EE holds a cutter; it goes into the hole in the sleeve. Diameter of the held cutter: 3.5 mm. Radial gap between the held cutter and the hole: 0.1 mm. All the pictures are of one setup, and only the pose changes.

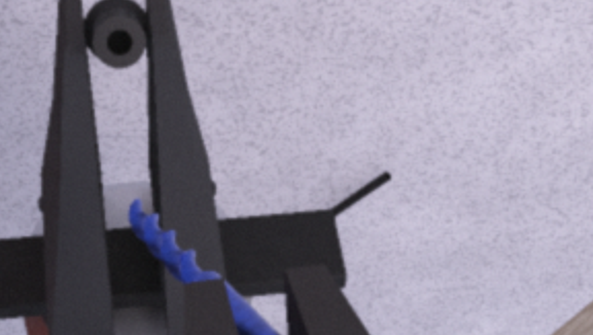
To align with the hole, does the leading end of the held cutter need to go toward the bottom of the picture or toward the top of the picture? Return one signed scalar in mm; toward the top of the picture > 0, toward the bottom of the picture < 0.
+18.4
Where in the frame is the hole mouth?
(119, 42)

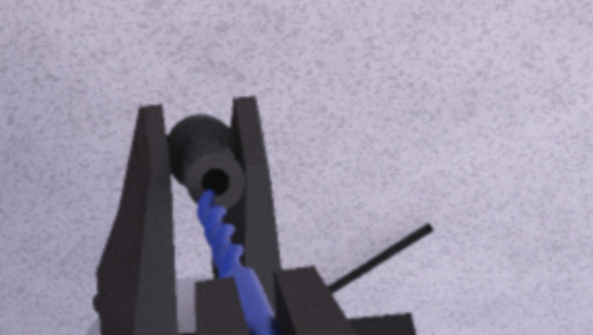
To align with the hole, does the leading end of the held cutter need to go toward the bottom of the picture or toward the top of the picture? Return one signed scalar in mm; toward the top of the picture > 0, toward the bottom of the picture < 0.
+1.5
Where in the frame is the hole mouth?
(215, 182)
